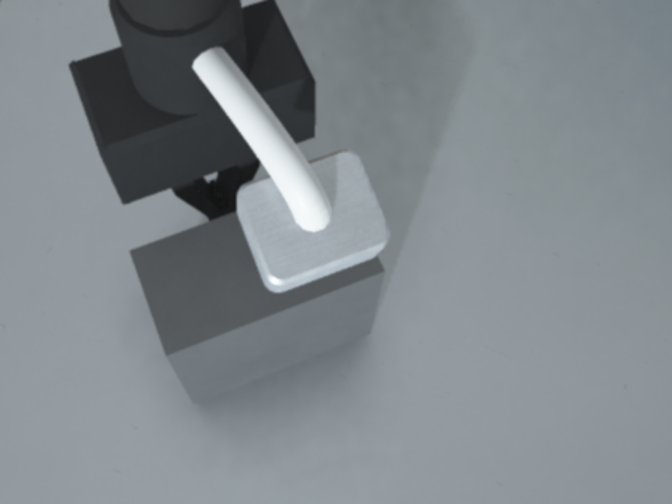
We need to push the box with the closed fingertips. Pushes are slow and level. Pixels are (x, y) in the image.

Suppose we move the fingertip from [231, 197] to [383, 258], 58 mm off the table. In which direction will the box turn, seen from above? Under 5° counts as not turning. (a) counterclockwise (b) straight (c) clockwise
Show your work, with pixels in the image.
In the image, it goes mostly right.
The center of mass is at [261, 296]. Projected to the push's height, it's at [260, 289].
The push's line passes above the center of mass.
Pushing right, above the center of mass, turns it clockwise.
Answer: c
